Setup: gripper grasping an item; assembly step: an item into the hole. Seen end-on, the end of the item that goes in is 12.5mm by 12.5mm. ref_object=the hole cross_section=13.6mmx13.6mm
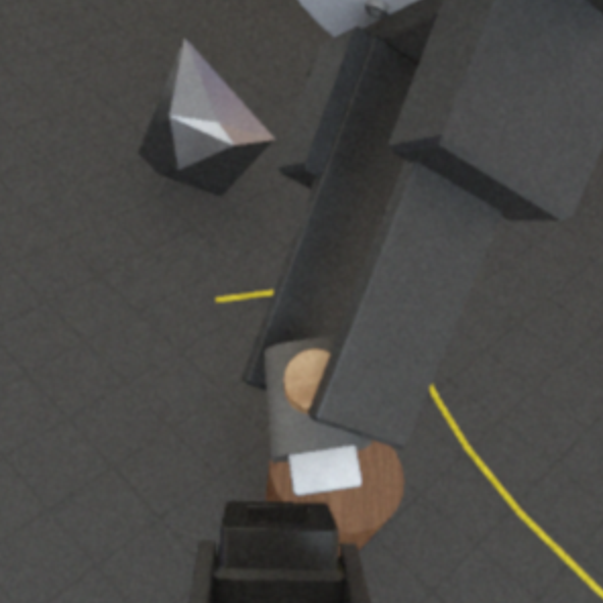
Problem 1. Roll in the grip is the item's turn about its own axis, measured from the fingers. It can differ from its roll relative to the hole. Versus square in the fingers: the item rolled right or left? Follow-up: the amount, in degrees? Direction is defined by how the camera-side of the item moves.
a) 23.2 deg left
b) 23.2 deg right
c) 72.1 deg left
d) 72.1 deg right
a
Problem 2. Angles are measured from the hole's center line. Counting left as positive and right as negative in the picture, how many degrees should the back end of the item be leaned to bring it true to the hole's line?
-10.5°
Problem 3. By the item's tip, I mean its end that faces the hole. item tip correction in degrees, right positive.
-10.5
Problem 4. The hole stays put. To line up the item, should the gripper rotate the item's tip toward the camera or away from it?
Rotate the tip 13.6° away from the camera.
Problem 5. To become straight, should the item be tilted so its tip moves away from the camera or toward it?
It should be tilted so its tip moves away from the camera.
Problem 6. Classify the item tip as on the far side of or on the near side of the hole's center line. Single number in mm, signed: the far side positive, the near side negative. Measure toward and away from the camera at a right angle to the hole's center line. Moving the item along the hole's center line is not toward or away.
-12
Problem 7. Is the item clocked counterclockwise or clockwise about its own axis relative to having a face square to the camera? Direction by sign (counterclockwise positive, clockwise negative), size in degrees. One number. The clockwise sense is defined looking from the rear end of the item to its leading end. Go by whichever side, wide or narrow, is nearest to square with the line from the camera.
3.9
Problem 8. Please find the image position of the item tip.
(326, 490)
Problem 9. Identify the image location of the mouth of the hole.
(278, 513)
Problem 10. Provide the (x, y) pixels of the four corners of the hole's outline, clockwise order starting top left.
(247, 505), (307, 506), (311, 522), (246, 521)
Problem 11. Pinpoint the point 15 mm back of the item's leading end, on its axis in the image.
(314, 416)
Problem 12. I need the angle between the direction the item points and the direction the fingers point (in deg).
32.4
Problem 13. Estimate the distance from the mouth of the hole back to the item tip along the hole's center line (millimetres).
8
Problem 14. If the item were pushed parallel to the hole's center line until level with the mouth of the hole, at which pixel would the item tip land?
(324, 530)
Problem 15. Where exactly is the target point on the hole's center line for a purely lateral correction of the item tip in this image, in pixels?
(279, 477)
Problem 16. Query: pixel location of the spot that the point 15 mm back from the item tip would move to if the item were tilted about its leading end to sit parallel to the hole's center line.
(328, 415)
